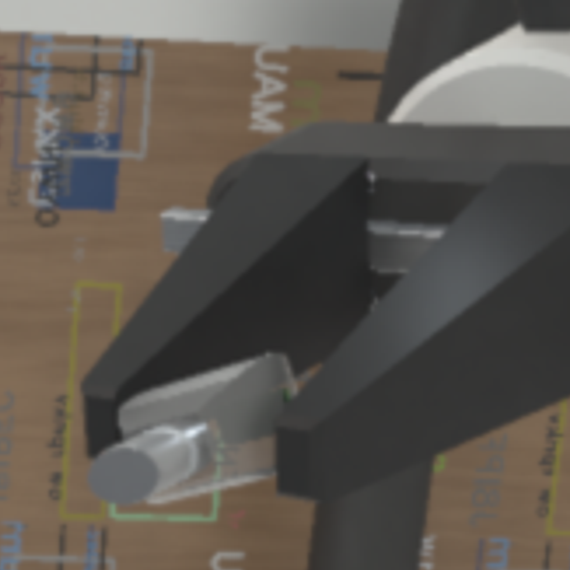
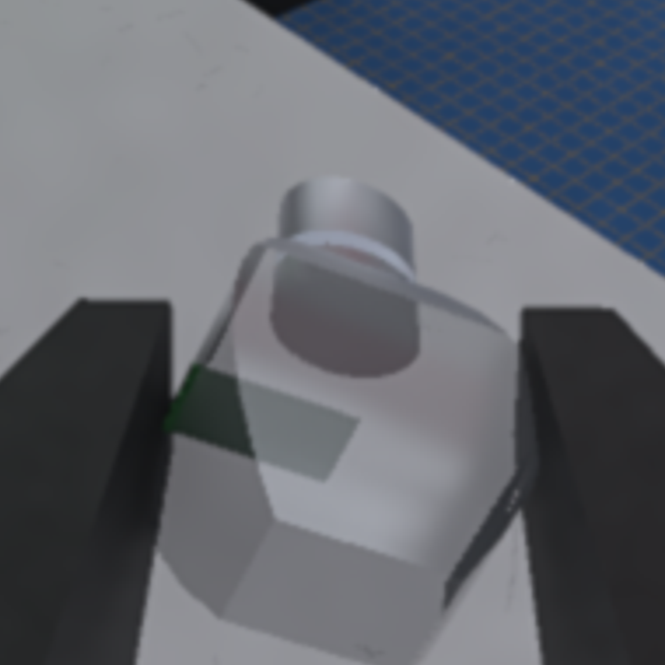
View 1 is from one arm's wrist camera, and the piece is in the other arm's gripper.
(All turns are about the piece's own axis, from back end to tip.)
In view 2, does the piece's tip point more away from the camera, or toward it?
Away
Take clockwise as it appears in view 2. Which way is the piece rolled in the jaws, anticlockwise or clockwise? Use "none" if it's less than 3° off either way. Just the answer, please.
Clockwise
